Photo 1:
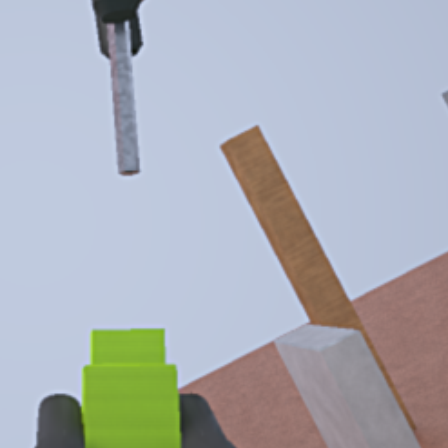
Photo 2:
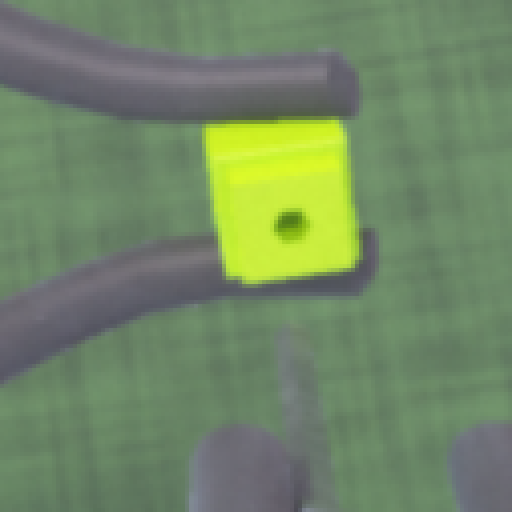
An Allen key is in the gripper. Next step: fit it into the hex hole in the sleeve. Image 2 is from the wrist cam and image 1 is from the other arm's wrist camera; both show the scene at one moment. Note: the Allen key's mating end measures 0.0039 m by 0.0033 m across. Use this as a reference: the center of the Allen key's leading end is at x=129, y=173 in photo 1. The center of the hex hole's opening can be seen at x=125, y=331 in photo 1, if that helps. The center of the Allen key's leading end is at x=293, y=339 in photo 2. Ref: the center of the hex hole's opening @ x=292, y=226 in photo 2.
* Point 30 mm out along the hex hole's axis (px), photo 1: x=120, y=161

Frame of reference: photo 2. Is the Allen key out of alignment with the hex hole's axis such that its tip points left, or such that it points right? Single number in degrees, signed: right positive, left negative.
2.8

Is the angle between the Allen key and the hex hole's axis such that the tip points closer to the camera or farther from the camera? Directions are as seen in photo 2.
Farther

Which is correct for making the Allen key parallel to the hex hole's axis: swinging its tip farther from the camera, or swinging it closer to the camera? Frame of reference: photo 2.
Closer
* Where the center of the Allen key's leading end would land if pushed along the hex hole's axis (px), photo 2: x=265, y=240
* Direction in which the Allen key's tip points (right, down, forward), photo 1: [0.05, 0.99, -0.16]
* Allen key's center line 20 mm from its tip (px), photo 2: x=305, y=427
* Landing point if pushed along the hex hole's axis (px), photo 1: x=134, y=330

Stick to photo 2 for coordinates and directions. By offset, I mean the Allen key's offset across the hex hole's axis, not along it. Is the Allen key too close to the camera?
No.

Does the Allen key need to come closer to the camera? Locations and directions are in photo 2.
Yes.
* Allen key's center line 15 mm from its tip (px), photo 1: x=122, y=90
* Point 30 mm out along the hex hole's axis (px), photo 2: x=328, y=336
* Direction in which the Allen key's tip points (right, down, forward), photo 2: [0.02, -0.22, 0.98]

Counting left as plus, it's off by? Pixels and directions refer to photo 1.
-1 mm

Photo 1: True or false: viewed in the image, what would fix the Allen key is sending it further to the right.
False
